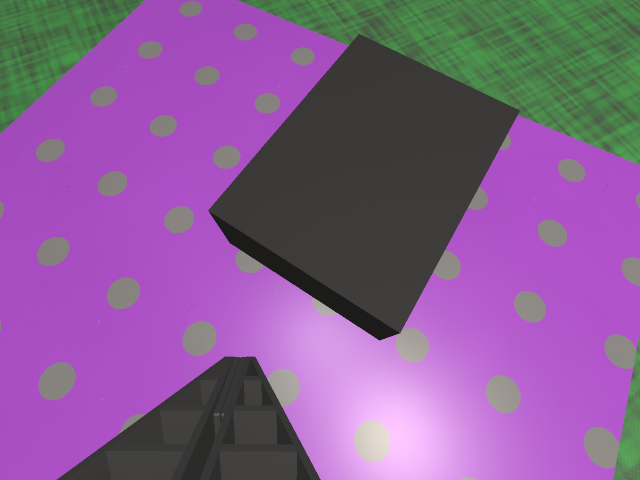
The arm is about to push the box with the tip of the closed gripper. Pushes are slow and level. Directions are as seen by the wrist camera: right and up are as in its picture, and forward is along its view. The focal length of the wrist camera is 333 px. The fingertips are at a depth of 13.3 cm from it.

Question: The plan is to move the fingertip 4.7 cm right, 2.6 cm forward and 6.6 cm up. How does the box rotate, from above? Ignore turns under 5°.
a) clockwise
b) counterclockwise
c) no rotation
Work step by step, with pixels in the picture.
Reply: The push goes from (240, 371) to (351, 210).
In the picture, it goes mostly up.
The center of mass is at (368, 179). Projected to the push's height, it's at (366, 186).
The push's line passes through the center of mass.
Pushing up, through the center of mass, slides it with almost no turn.
Answer: c
